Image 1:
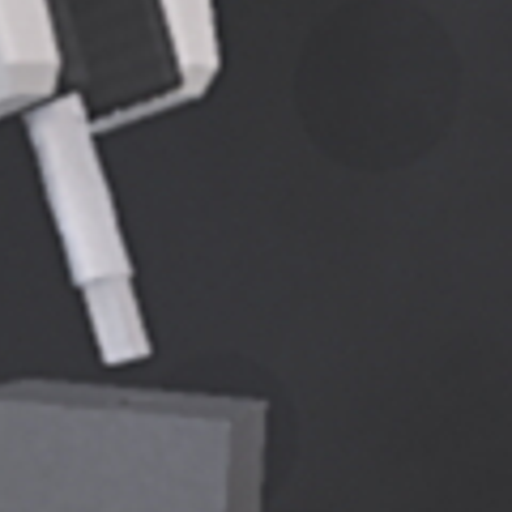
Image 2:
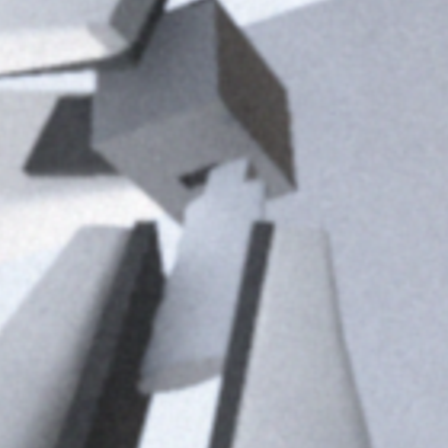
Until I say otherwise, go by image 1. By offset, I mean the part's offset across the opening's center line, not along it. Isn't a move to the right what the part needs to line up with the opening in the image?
Yes
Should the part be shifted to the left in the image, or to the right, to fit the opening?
It should be shifted to the right.
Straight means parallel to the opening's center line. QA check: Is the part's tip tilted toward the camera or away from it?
The tip is tilted 5° toward the camera.
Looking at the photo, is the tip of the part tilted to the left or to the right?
To the right.
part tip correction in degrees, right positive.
-19
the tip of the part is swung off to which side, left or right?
right
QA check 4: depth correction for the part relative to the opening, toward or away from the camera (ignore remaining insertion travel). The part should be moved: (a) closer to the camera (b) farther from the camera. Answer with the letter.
a
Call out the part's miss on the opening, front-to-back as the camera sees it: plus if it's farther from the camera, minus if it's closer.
+5 mm
